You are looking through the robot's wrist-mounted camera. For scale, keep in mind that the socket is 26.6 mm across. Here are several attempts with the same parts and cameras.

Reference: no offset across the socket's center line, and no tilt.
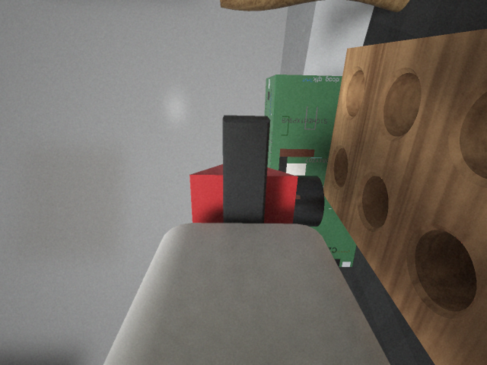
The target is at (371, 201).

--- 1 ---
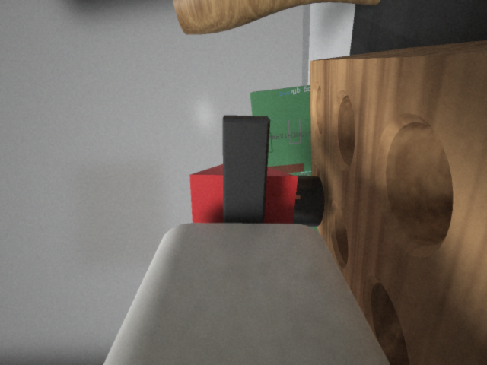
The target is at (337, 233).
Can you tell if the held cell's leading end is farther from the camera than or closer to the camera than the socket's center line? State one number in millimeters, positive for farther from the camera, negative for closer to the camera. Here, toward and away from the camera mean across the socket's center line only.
9.5
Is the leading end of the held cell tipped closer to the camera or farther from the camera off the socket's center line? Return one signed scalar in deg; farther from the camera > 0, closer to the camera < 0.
8
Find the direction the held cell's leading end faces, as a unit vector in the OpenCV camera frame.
[1.00, 0.01, 0.03]
